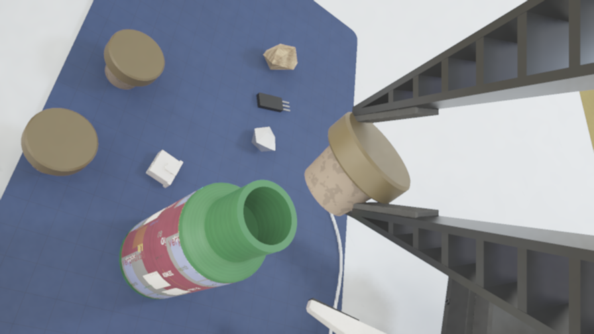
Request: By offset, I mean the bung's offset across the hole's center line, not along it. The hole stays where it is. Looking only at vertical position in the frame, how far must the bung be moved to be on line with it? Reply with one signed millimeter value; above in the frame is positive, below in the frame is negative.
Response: -0.7 mm
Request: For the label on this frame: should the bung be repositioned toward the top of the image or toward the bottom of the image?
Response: Bottom
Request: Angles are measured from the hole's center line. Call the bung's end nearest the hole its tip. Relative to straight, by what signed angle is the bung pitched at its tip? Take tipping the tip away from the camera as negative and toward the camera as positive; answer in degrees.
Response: +18°
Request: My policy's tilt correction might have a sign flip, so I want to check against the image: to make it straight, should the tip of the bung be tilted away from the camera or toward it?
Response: The tip should be tilted away from the camera.
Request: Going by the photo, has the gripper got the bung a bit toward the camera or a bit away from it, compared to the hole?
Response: A bit away from the camera, 2.4 mm.
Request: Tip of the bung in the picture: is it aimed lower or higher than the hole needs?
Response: lower
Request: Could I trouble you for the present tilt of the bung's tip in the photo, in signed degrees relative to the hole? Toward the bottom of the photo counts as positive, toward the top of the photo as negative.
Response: +15°
